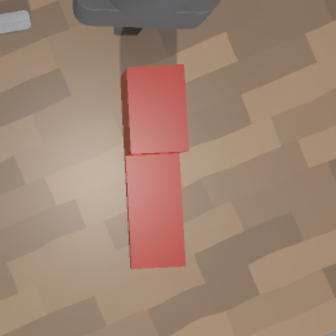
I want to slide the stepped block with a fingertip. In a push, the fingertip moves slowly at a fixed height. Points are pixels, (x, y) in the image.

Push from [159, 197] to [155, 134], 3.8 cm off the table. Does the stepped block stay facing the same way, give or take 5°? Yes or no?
Yes
